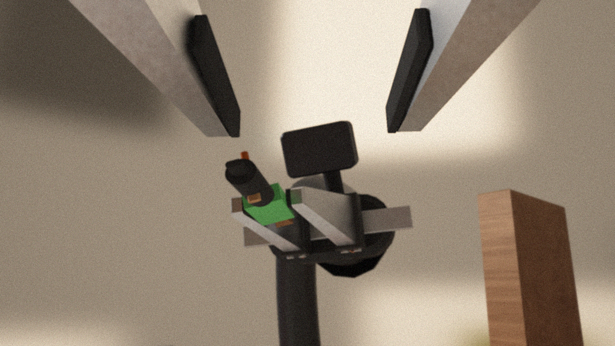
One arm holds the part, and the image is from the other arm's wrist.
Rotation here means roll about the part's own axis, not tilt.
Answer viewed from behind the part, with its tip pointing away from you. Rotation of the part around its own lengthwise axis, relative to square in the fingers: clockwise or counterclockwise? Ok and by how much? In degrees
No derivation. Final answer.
clockwise, 10 degrees
